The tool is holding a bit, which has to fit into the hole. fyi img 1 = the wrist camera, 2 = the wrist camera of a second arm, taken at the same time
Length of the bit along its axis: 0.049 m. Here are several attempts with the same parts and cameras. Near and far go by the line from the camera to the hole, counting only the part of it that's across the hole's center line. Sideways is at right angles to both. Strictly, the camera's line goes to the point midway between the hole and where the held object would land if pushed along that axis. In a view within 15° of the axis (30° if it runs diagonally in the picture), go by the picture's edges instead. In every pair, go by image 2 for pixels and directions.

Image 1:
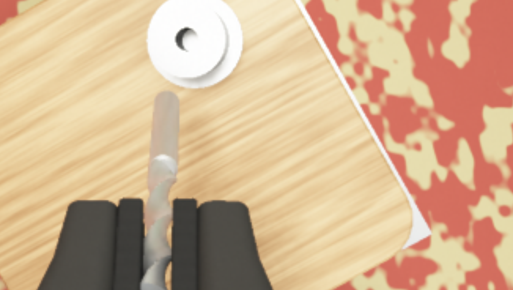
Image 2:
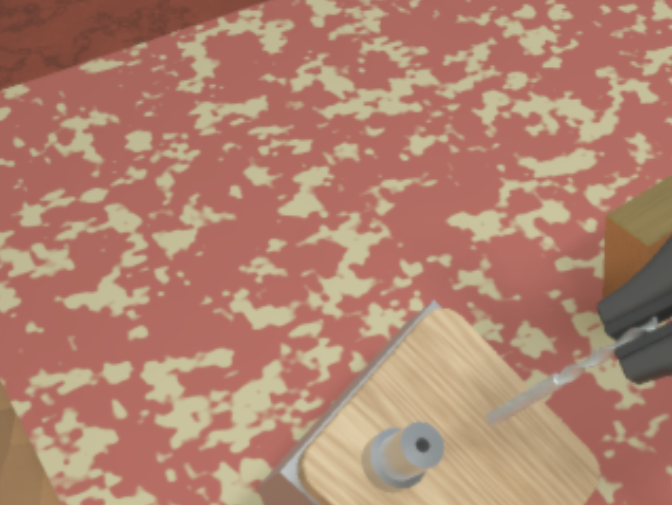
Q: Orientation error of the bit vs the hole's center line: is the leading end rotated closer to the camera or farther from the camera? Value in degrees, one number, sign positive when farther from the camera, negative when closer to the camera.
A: -19

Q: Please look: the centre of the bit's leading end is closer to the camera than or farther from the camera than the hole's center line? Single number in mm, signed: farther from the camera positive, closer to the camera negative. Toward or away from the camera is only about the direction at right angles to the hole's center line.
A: 8.4

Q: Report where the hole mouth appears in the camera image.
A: x=422, y=445

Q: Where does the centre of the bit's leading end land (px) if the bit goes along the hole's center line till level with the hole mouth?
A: x=453, y=439

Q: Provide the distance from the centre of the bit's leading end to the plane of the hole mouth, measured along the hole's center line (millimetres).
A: 18.5 mm

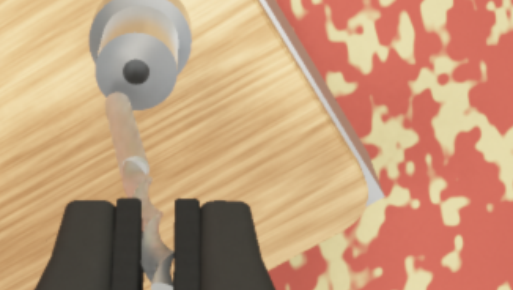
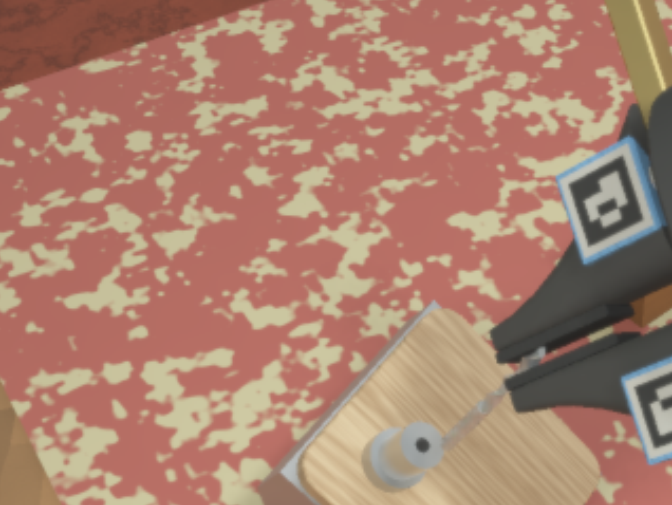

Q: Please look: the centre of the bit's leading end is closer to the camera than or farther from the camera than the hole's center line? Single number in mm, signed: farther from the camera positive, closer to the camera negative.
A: 1.4

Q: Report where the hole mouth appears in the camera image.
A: x=422, y=445

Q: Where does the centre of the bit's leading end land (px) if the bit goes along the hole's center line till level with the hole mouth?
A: x=432, y=452

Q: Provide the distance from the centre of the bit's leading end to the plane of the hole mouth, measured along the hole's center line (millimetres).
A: 7.0 mm

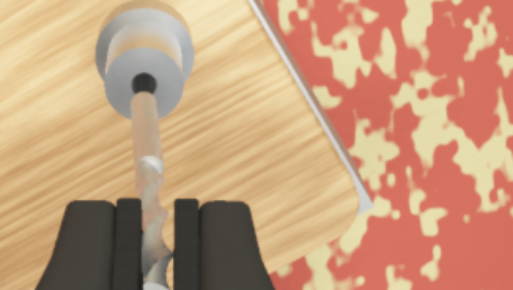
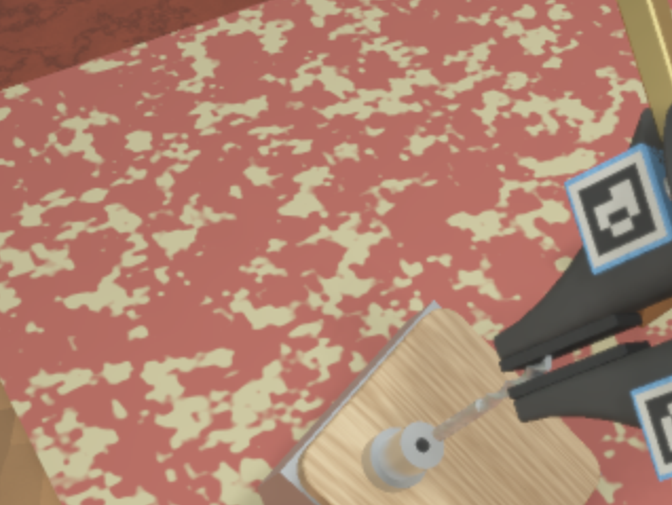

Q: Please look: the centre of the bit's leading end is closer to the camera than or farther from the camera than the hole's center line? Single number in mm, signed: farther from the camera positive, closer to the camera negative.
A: -1.6

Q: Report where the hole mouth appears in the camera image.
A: x=422, y=445

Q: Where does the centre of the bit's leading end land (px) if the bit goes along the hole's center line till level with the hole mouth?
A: x=416, y=446

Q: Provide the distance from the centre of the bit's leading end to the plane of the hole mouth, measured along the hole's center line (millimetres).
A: 11.5 mm
